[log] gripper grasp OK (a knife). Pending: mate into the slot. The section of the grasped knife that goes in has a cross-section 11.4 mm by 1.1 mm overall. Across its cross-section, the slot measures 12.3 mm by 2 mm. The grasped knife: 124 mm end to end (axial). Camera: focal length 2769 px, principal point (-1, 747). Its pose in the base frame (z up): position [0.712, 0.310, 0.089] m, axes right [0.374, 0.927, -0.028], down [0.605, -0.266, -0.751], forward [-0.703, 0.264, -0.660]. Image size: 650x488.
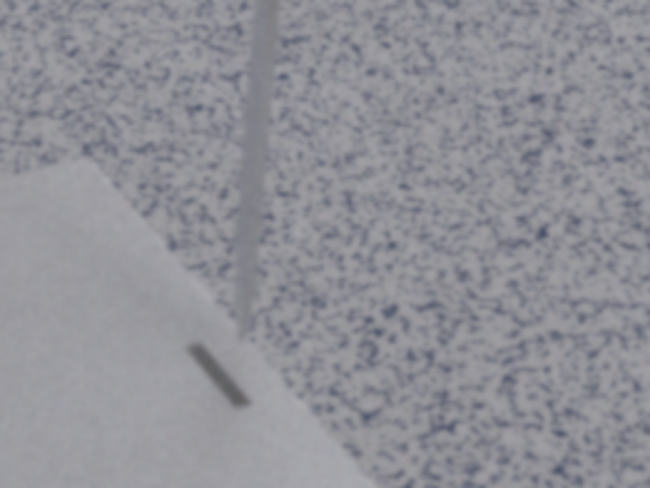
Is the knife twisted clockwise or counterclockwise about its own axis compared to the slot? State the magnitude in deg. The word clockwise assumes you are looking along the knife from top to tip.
21 degrees clockwise

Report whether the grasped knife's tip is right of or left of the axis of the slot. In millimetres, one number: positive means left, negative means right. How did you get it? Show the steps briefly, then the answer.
Tip at (239, 333), slot at (217, 374)
Gap along the axis ≈ 2.0 mm
Pushed straight in, it lands at (239, 349)
Its miss has a component of 20.7 px right
Scale that way ≈ 9.86 px/mm
Offset = 20.7 / 9.86 = 2.1 mm
=> -2.1

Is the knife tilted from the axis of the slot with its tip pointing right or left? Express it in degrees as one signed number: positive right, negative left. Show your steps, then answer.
Tip at (239, 333)
30 mm back along its center line: (262, 57)
If it were straight, that would be at (249, 64)
The difference has a component of 13.2 px right
At about 10.57 px/mm, that's 13.2 / 10.57 = 1.2 mm
Its top leans asin(1.2 / 30) = 2° that way, so its tip points left
=> -2

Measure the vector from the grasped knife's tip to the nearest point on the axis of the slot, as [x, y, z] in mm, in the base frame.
[3.3, -4.0, 0.0]

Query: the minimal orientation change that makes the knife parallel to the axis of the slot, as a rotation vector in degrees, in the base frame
[3, 2, 0]

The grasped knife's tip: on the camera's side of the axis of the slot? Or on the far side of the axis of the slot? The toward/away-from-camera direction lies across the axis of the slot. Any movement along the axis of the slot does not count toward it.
far side

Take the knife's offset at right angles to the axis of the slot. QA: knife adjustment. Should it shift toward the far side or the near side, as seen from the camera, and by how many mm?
Near side, 4.7 mm

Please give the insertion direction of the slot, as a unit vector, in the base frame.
[0.00, 0.00, -1.00]

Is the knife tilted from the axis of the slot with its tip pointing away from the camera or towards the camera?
towards

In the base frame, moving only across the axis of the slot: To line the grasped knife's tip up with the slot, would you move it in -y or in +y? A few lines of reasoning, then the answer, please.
Move right ≈ -2.1 mm, along [0.45, 0.89, 0.00]
Move away from the camera ≈ -4.7 mm, along [-0.89, 0.45, 0.00]
y: -2.1 × 0.89 + -4.7 × 0.45 = -4.0 mm
=> -y
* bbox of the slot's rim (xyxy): [183, 342, 253, 408]
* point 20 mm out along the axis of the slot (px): (222, 200)
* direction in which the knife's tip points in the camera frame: [-0.02, 0.78, 0.62]
